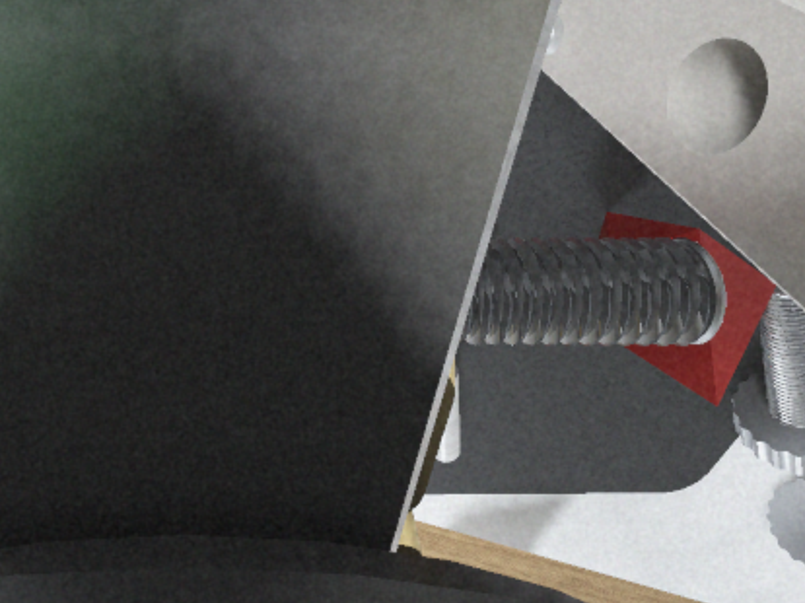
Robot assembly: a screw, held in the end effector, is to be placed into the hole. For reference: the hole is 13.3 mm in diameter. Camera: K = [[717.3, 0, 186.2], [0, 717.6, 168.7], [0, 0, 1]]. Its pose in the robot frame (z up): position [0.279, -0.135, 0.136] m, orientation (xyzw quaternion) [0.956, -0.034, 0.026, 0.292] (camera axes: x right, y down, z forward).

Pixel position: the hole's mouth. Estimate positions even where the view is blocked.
(713, 96)

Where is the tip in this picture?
(689, 291)

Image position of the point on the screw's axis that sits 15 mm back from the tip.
(554, 291)

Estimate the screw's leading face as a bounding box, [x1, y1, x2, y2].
[655, 238, 728, 344]

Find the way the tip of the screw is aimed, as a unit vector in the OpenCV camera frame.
[1.00, 0.00, 0.00]

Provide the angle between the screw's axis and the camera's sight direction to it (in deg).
55.3

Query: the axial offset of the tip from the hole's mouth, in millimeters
3

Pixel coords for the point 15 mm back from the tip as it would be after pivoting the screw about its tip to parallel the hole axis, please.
(565, 283)

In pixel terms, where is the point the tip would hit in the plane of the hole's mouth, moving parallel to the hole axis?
(710, 292)

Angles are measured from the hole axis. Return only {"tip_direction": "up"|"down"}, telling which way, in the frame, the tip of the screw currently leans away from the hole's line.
{"tip_direction": "up"}

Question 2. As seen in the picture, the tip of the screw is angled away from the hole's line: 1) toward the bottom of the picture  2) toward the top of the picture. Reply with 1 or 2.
2

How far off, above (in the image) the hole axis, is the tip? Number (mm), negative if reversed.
-22

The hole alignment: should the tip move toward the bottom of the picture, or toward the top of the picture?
up

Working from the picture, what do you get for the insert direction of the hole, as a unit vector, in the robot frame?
[0.98, -0.19, 0.00]

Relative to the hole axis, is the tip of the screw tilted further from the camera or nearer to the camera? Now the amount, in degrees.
7.6° nearer

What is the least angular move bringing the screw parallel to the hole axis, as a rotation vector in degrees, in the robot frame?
[1, 4, -8]

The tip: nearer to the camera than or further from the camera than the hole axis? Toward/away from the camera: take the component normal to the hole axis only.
nearer
